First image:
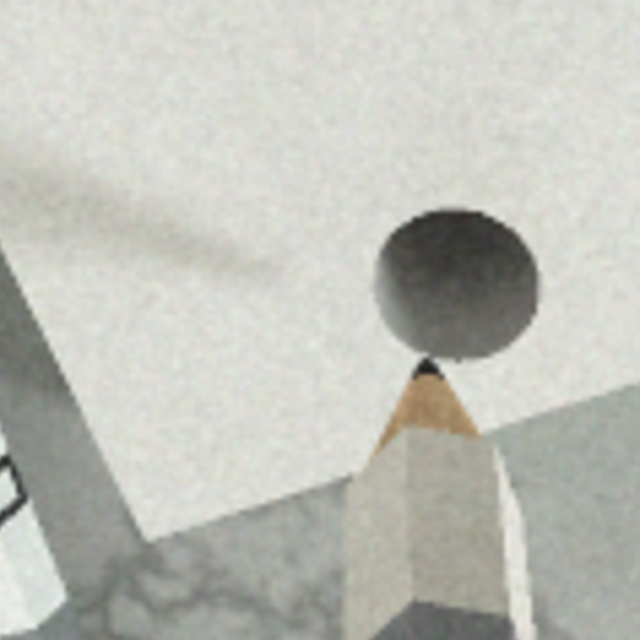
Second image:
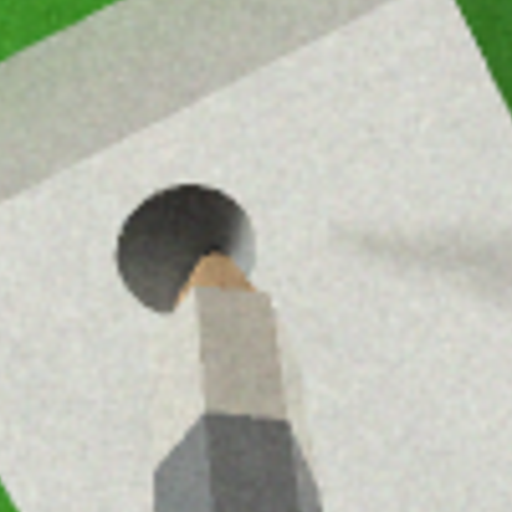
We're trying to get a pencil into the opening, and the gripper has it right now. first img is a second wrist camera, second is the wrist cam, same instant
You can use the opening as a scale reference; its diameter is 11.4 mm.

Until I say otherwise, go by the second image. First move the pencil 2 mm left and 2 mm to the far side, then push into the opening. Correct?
Not yet. Swing the pencil's back end 5.6° right, pivoting on its leading end. Then make that move, and push it straight in.
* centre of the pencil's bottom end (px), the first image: (426, 365)
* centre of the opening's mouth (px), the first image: (456, 286)
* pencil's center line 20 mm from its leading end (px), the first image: (434, 507)
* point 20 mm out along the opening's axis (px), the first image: (434, 420)
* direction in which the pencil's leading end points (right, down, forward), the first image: [-0.01, -0.43, 0.91]
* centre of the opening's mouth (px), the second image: (186, 251)
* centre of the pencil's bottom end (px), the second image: (213, 250)
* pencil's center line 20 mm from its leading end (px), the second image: (224, 354)
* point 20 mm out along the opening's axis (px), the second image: (220, 348)
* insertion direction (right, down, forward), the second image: [-0.14, -0.31, 0.94]
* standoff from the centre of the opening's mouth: 7 mm
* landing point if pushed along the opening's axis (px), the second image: (202, 219)
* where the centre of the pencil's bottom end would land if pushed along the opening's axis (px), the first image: (434, 320)
